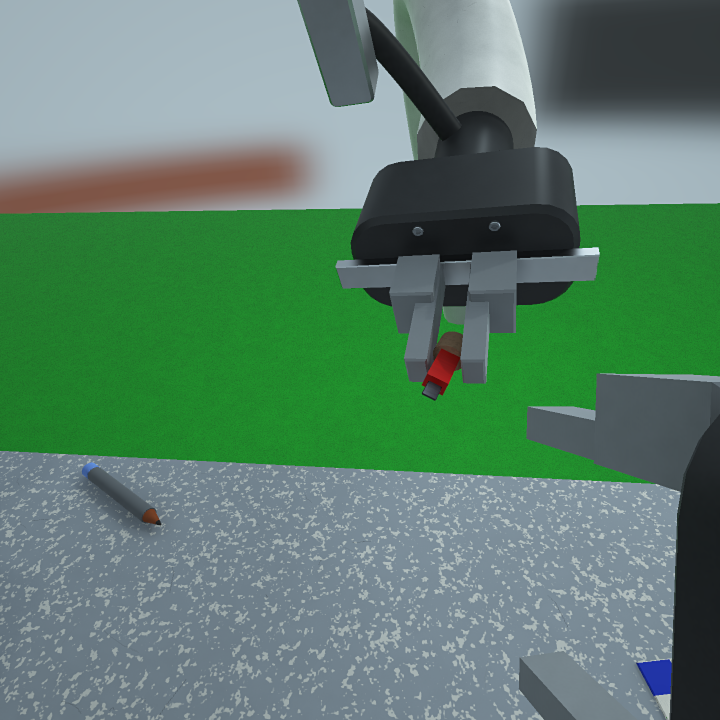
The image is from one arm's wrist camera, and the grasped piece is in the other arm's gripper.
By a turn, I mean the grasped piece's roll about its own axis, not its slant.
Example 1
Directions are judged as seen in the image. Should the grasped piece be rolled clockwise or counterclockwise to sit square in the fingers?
Counterclockwise
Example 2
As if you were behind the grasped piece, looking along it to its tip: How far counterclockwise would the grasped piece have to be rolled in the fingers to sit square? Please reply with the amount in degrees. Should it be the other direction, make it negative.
-26.2
